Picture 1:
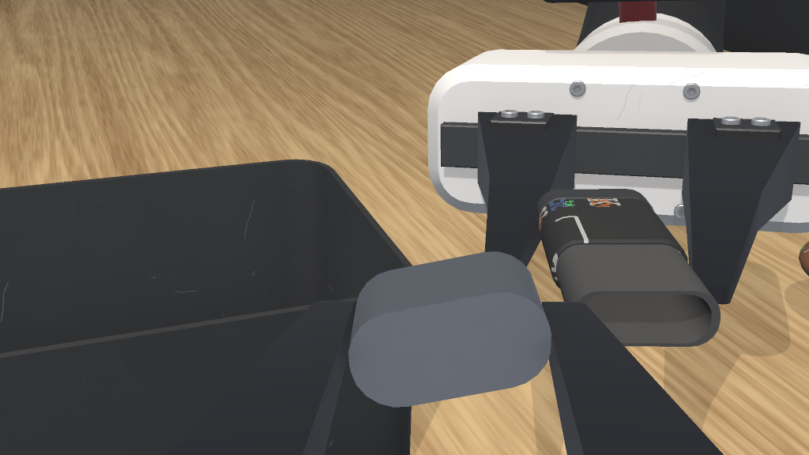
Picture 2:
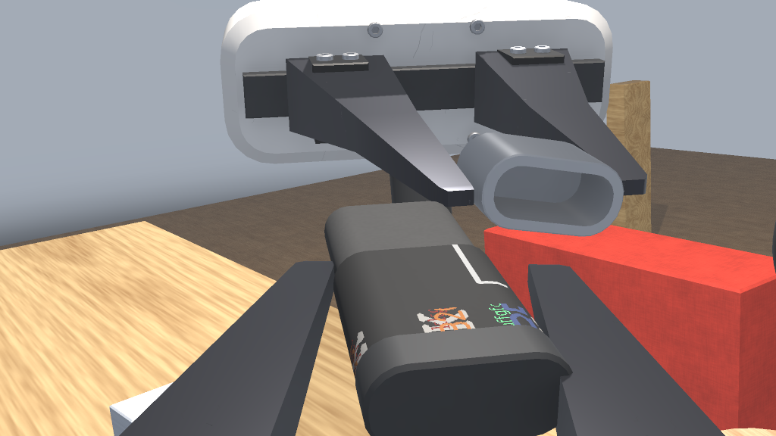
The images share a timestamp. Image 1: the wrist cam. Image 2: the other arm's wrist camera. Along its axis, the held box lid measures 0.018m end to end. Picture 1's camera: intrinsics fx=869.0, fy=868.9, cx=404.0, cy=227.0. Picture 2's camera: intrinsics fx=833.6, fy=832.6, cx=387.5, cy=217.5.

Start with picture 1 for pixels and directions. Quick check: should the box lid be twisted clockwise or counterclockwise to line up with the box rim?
clockwise

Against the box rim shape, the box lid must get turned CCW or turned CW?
CW

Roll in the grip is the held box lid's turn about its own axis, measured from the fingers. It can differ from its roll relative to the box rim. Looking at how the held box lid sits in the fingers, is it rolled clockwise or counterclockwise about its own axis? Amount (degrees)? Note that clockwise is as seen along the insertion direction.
Counterclockwise, 11°

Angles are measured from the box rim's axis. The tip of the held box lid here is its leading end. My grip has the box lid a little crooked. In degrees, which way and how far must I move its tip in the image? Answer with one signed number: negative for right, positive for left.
-2°

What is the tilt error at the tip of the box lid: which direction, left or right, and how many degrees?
Left, 2°

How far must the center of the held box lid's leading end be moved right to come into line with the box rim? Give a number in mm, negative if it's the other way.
31.5

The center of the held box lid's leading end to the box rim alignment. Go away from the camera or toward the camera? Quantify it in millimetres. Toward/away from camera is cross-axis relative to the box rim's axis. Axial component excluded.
Away, 11.8 mm

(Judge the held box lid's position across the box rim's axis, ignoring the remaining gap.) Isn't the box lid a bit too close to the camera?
Yes

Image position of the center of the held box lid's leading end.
(445, 303)

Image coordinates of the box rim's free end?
(645, 319)

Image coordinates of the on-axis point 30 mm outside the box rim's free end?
(691, 408)

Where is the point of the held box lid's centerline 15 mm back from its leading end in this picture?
(449, 342)

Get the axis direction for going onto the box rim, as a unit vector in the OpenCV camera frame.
[0.06, -0.30, 0.95]

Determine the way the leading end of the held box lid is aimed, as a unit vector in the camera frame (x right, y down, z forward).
[0.01, -0.30, 0.95]

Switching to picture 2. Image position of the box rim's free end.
(389, 228)

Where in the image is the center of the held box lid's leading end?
(554, 196)

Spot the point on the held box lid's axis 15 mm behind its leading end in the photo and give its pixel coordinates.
(527, 175)

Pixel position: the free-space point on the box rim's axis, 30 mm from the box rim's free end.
(367, 182)

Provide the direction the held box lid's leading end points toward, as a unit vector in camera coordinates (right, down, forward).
[0.21, 0.33, -0.92]

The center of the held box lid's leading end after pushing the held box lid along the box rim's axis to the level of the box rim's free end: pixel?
(558, 200)

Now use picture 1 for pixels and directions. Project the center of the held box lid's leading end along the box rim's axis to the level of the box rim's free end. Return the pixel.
(445, 298)
